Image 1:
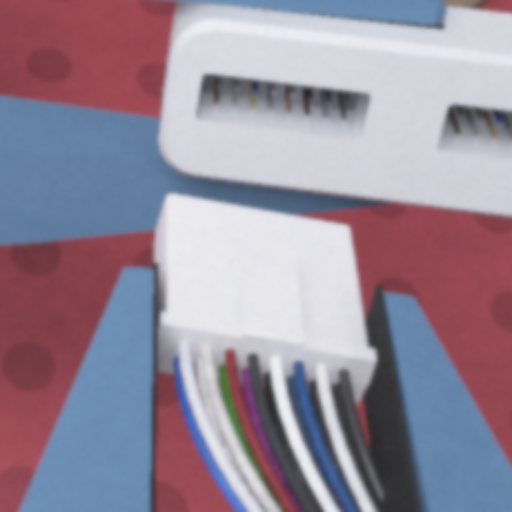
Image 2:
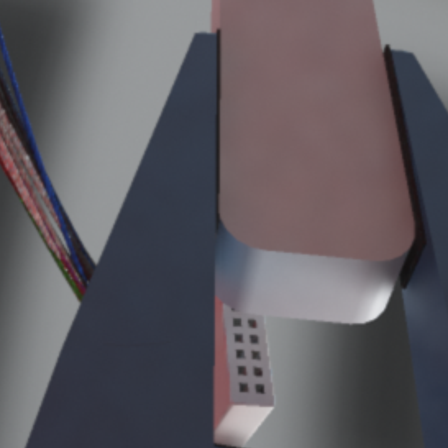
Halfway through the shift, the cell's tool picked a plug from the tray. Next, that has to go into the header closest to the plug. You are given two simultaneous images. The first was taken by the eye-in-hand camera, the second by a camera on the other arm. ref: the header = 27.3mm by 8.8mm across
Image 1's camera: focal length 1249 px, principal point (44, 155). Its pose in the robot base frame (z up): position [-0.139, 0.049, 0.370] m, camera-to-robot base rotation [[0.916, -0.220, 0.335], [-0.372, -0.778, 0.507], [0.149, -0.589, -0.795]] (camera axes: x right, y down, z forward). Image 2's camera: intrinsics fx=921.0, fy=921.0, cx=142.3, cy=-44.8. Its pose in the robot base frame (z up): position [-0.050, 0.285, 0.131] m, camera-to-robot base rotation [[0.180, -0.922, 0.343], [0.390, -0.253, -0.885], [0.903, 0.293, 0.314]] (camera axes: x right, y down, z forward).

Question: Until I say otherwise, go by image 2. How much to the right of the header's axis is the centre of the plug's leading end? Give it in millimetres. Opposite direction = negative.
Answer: -4.2

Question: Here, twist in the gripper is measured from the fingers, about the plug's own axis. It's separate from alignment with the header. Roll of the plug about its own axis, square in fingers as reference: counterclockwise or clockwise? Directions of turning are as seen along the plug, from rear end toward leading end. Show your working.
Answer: Across its leading end, its midline runs from (223, 329) to (267, 332)
Square in the fingers, that would run from (223, 326) to (267, 334)
So it's rolled about 6° clockwise
Answer: Clockwise

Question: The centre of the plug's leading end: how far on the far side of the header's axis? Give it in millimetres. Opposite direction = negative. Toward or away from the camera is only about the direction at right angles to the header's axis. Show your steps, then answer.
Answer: Image 2: leading end at (245, 330), header at (299, 220)
Image 1: leading end at (251, 230), header at (282, 106)
Let g be the gap along the axis, d the offset away from image 2's camera, and s the offset to the right in image 2
s ≈ -4.2 mm
In image 2 it looks 22.4 mm out along the axis: 0.6 g - 0.8 d - 0.02 s = 22.4
In image 1 it looks -5.9 mm across the axis (right is positive): 1.0 d - 0.01 s = -5.9
Solving: g = 29.3 mm, d = -5.9 mm
Answer: -5.9

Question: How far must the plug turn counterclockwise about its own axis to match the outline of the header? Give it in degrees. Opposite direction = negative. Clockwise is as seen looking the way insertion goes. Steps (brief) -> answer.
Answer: Across its leading end, its midline runs from (223, 329) to (267, 332)
Matched to the header, that would run from (223, 326) to (267, 334)
So it's rolled about 6° clockwise
Answer: 6

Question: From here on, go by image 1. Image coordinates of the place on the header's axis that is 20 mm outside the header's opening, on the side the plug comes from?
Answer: (287, 168)

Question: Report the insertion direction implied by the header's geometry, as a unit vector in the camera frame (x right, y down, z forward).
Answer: [0.12, -0.50, 0.86]

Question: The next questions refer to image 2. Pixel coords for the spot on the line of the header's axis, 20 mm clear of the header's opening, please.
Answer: (281, 284)

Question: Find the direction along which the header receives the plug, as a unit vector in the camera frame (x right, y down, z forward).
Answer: [0.06, -0.77, -0.63]

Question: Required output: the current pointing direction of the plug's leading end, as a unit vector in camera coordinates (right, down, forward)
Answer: [0.21, -0.72, -0.66]

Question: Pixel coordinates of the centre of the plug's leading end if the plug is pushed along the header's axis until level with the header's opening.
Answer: (268, 240)

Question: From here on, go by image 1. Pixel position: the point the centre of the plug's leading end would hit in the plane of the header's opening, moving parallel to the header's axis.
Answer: (247, 132)
